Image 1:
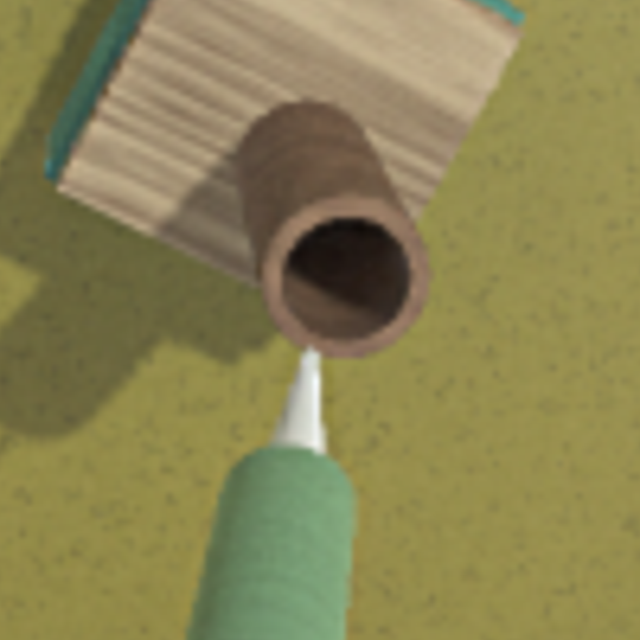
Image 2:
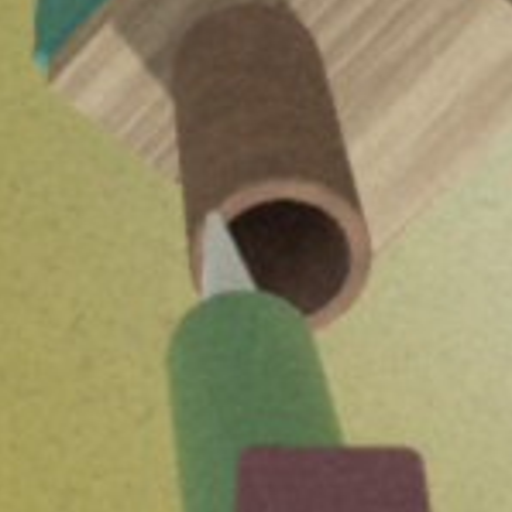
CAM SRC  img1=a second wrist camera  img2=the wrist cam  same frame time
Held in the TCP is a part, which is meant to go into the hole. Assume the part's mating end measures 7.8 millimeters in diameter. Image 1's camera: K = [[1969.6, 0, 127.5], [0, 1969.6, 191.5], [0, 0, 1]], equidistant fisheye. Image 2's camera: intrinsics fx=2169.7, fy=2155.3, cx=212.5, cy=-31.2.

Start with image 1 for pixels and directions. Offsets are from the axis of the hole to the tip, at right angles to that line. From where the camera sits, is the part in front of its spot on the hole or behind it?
behind

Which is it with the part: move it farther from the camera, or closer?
Move it closer to the camera, 7 mm.

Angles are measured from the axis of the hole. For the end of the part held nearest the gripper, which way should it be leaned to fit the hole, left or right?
right

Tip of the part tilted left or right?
Right

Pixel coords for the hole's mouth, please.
(346, 279)

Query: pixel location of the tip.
(310, 355)

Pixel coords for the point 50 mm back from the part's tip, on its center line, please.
(279, 550)

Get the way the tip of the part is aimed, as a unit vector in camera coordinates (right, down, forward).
[0.14, -0.30, 0.94]

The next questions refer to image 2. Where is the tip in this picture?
(213, 219)

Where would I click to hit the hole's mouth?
(281, 261)

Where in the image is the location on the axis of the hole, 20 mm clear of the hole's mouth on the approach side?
(298, 355)

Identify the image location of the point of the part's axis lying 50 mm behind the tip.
(250, 403)

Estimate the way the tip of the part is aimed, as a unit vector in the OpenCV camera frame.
[-0.06, -0.21, 0.98]

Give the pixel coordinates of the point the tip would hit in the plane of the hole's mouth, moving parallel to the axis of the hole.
(212, 212)

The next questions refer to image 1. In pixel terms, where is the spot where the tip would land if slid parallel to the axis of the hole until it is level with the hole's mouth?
(309, 351)
